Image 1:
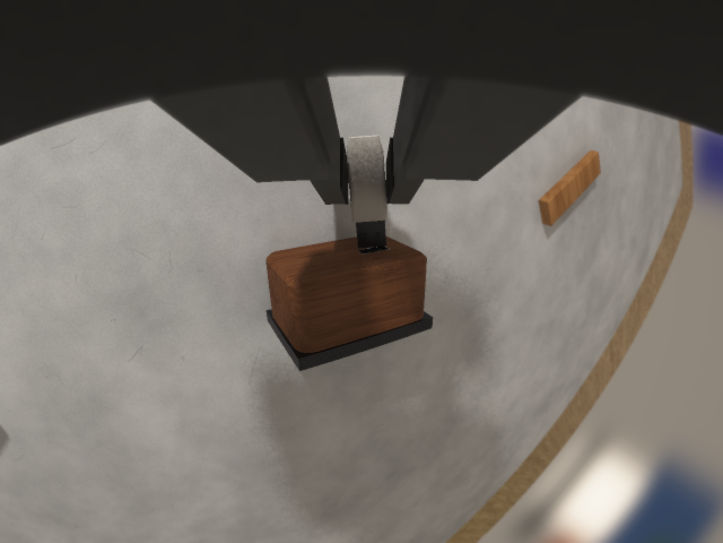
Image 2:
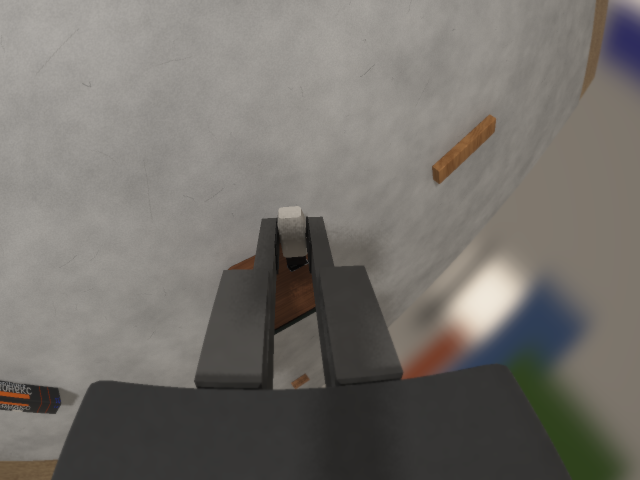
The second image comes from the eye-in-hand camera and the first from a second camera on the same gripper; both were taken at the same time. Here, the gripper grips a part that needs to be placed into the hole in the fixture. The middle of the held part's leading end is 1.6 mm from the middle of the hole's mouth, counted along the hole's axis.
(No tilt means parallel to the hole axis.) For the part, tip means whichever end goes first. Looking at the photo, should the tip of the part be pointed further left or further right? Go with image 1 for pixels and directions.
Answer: It should be pointed further left.
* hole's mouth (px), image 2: [297, 264]
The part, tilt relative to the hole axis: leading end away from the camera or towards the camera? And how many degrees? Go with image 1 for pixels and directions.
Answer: away, 2 degrees
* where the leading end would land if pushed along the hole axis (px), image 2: [296, 263]
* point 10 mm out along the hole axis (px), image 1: [373, 226]
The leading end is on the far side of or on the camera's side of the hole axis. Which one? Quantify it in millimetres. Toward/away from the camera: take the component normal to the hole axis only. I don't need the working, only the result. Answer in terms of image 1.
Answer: far side, 0.6 mm
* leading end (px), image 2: [296, 262]
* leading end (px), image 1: [372, 245]
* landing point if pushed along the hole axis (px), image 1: [372, 249]
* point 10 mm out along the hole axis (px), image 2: [297, 254]
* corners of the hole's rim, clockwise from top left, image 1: [357, 250], [383, 245], [389, 248], [363, 253]
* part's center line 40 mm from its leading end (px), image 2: [290, 219]
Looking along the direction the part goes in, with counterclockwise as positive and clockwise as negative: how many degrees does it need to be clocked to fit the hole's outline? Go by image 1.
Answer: 30°
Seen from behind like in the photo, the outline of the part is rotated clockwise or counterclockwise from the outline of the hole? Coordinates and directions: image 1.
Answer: clockwise
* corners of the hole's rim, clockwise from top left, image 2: [287, 265], [304, 257], [308, 262], [291, 271]
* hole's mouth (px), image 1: [373, 249]
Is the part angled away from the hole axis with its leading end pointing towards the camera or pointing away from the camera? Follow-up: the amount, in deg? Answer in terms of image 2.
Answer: away, 2 degrees
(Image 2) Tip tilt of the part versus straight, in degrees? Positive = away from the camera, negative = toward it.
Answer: +2°
